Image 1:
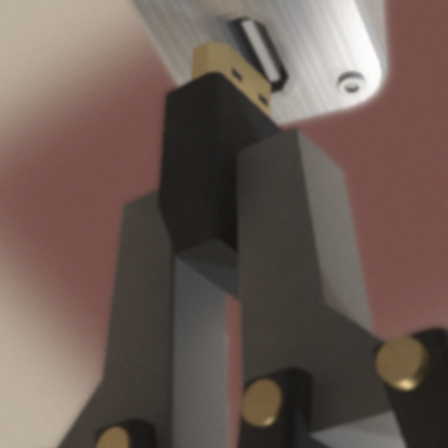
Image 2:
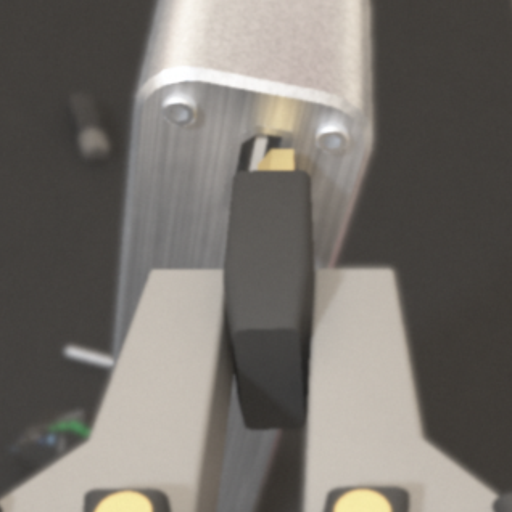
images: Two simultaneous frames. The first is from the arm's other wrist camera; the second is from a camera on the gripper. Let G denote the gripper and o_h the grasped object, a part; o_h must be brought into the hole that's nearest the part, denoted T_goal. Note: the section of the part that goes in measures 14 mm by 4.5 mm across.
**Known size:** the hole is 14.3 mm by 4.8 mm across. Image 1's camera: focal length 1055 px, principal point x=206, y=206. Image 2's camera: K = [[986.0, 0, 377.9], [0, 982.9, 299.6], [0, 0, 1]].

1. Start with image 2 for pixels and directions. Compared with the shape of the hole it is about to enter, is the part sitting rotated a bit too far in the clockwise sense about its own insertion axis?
No

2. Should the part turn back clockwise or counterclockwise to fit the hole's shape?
clockwise

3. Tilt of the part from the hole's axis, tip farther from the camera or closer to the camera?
farther

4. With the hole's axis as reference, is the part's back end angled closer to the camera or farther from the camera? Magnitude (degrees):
7° closer

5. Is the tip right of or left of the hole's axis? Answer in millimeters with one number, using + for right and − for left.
3.2

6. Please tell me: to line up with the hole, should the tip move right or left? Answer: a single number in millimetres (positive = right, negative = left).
-3.2

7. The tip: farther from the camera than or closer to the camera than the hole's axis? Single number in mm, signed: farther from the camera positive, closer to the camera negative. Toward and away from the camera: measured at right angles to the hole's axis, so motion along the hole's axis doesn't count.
0.7
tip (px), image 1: x=236, y=70
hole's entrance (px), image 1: x=260, y=55
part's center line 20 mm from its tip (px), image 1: x=234, y=188
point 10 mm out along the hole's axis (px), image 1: x=257, y=105
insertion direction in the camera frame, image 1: [0.08, -0.75, 0.65]
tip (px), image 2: x=278, y=194
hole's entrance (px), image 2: x=254, y=175
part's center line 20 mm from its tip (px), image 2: x=274, y=299
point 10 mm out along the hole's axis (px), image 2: x=249, y=230
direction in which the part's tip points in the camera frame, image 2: [-0.05, -0.67, 0.74]
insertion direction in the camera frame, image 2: [-0.02, -0.75, 0.66]
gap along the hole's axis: 2.3 mm
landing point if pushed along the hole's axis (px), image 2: x=279, y=182
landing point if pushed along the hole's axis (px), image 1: x=237, y=59

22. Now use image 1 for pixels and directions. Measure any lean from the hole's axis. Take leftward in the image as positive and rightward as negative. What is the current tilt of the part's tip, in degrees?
3°

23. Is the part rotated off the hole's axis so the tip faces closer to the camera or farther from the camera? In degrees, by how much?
6° closer

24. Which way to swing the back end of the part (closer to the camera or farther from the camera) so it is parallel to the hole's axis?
closer
